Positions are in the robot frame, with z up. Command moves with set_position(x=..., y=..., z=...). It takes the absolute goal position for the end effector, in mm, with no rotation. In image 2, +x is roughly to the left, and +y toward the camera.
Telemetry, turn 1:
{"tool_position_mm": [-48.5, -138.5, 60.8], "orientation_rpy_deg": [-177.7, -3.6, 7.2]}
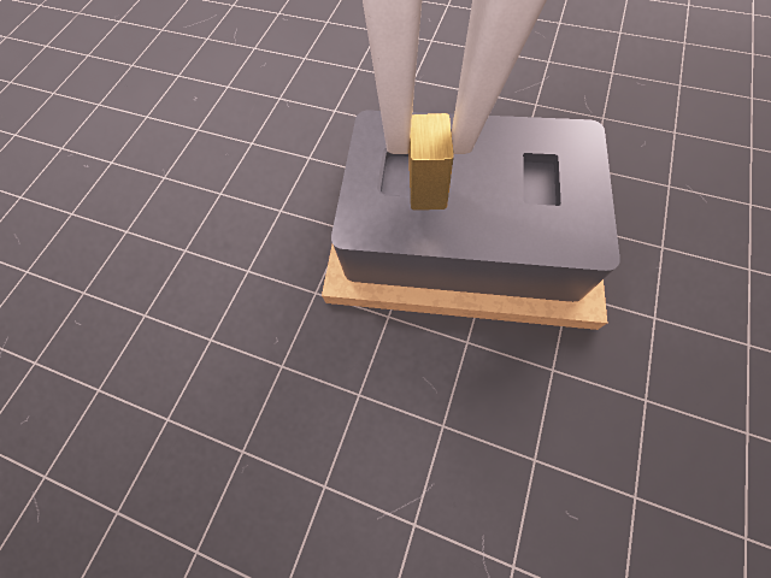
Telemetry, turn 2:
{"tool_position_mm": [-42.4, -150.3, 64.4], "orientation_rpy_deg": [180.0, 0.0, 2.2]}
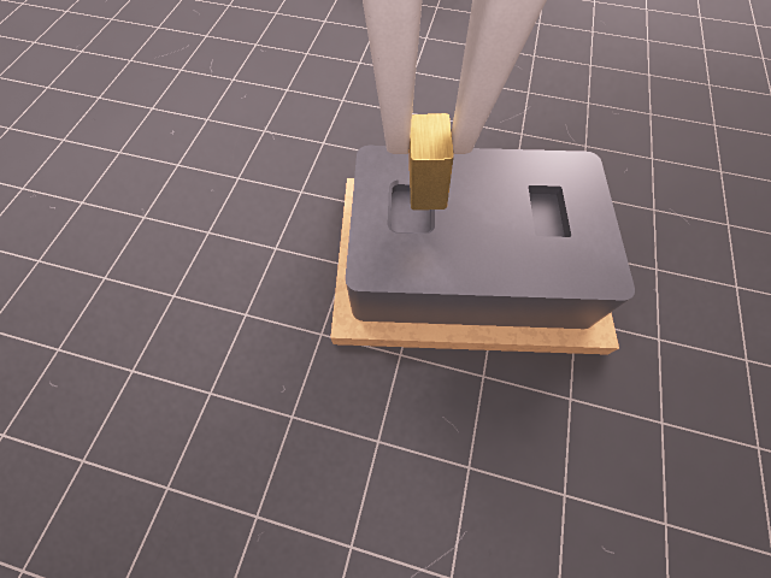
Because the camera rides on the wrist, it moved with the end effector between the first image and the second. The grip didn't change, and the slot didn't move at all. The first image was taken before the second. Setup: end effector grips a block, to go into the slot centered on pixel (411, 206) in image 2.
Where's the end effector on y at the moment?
-150.3
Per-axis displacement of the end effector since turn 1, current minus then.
[6.1, -11.8, 3.6]
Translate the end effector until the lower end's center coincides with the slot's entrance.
set_position(x=-37.7, y=-152.3, z=51.6)
